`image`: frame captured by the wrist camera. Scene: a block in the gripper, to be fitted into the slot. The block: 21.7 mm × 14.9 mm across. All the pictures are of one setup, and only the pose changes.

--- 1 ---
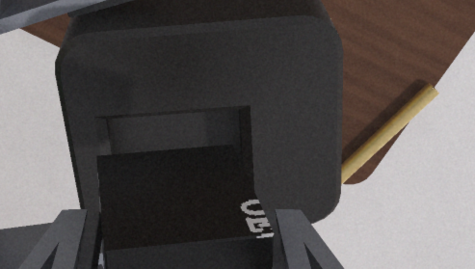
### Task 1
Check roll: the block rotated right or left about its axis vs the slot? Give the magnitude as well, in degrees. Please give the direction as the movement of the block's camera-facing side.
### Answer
5° right

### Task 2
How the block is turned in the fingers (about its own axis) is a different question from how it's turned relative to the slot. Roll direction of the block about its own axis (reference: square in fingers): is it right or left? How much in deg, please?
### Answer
0°

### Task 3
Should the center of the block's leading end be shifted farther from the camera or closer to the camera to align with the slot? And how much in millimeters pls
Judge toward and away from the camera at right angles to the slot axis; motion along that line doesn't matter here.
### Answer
7 mm farther
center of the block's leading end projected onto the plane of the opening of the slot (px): (167, 129)

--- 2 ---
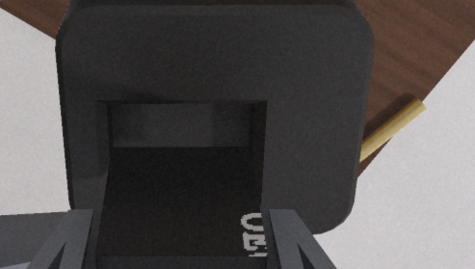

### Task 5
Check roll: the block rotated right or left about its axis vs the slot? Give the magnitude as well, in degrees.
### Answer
0°

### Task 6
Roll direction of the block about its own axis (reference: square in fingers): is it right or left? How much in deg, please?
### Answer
0°

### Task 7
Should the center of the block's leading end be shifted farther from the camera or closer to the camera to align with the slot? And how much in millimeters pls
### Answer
0 mm
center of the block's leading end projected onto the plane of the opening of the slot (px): (180, 155)

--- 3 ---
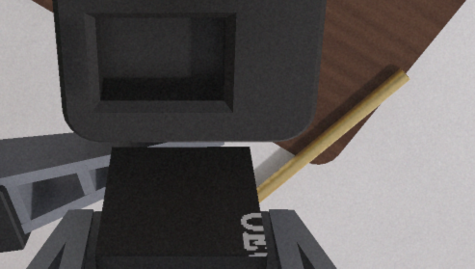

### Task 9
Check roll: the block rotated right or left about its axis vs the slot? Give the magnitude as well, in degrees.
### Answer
0°

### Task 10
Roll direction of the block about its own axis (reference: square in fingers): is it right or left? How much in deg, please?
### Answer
0°

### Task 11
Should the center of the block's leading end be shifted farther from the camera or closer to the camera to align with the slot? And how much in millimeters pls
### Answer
7 mm closer
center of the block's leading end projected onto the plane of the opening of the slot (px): (180, 96)

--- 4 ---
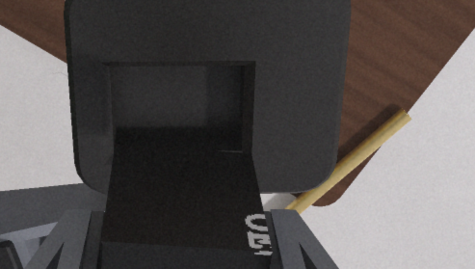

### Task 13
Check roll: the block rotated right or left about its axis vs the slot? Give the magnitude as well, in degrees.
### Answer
5° right

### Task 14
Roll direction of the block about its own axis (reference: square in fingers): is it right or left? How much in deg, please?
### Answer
5° right

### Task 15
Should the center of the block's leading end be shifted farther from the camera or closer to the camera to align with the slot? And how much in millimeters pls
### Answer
2 mm closer
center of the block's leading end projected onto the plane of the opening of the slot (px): (177, 125)

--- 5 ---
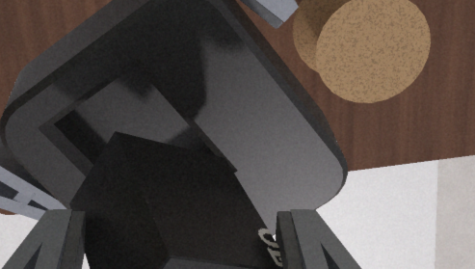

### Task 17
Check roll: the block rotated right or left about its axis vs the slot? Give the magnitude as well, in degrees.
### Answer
22° left

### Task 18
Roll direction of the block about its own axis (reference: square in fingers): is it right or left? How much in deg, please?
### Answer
33° right

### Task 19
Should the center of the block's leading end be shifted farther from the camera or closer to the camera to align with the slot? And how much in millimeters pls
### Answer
1 mm farther
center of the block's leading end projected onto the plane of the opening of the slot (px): (149, 143)

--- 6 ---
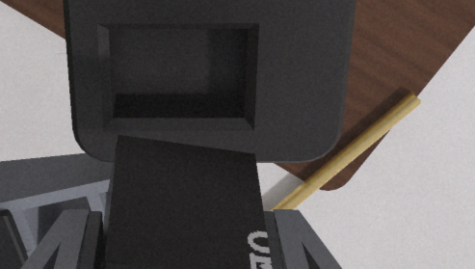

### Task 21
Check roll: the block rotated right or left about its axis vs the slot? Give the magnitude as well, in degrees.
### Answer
11° right

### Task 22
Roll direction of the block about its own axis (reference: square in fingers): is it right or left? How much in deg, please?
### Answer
11° right

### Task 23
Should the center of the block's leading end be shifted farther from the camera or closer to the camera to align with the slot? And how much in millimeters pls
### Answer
8 mm closer
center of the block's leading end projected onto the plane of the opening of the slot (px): (178, 116)

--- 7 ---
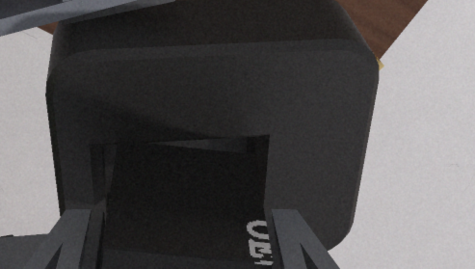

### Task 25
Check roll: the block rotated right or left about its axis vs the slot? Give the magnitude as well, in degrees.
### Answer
7° right

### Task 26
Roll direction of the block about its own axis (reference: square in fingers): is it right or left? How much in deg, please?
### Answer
7° right

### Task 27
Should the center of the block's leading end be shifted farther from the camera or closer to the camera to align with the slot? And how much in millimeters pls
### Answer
3 mm farther
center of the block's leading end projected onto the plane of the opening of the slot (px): (179, 176)

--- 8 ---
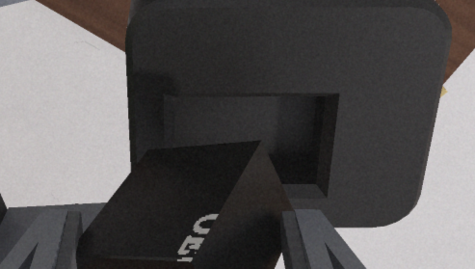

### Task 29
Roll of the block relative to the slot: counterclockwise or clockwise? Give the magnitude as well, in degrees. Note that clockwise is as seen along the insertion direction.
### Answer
25° counterclockwise

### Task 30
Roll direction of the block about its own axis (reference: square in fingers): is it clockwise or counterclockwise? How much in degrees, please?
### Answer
27° counterclockwise
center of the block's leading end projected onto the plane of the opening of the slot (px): (217, 150)
